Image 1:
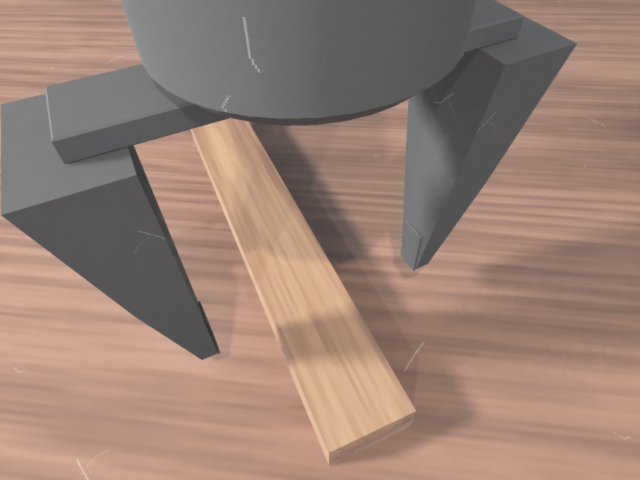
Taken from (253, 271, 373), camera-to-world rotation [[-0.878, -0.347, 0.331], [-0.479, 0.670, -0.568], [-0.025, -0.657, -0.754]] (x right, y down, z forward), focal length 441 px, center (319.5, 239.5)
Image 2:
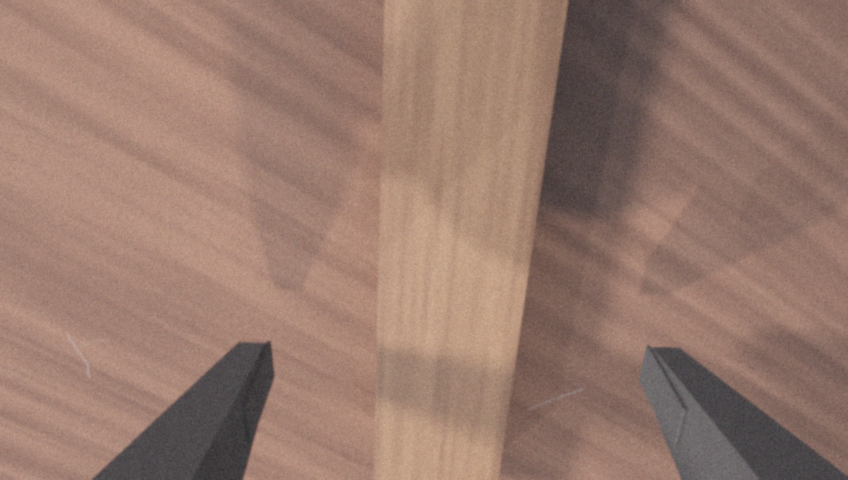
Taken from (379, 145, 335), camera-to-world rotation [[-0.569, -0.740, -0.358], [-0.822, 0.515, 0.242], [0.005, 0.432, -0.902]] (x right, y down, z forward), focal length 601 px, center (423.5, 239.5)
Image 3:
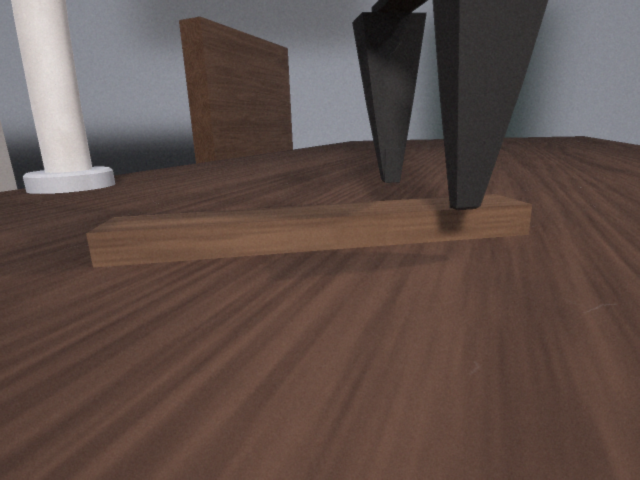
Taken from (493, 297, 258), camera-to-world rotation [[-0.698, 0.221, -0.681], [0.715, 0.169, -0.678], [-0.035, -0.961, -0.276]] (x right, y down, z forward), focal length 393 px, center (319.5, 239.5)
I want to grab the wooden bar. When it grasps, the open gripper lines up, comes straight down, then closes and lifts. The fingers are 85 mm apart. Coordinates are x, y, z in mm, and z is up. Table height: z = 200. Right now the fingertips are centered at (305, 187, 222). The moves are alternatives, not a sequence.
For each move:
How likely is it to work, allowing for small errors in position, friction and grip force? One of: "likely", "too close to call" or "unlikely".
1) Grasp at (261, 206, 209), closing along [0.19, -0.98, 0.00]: unlikely
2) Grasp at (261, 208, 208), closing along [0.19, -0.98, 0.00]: unlikely
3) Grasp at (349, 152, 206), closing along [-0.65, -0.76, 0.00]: likely
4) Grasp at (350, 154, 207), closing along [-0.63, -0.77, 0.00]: likely
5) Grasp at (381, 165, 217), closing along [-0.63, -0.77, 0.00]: too close to call
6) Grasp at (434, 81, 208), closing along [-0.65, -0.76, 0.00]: likely
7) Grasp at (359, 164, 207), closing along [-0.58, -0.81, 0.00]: likely
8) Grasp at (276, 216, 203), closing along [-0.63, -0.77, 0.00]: likely
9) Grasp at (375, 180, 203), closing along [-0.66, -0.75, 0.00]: unlikely
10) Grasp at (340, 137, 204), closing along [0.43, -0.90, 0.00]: unlikely
